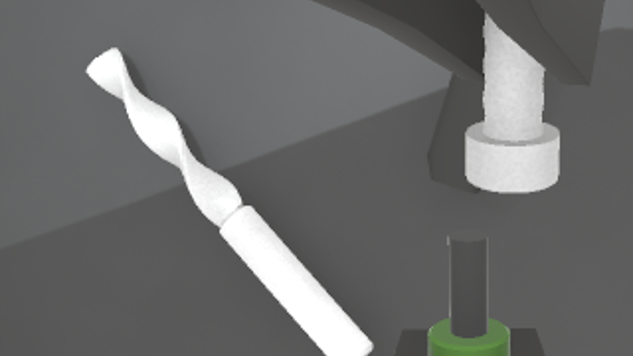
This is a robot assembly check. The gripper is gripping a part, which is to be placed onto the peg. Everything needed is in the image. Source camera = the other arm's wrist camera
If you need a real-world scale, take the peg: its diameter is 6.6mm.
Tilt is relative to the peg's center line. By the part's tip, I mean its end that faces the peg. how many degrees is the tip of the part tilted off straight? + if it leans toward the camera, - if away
-6°
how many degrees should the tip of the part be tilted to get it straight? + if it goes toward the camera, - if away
+6°
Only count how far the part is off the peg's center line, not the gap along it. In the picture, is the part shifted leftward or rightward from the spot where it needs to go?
It's shifted rightward.
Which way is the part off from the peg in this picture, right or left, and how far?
Right, 7.2 mm
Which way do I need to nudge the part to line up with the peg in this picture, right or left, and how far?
Left, 7.2 mm
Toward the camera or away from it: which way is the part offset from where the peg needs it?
Away
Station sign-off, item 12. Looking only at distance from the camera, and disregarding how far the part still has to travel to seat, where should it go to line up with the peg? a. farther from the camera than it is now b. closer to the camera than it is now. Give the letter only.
b
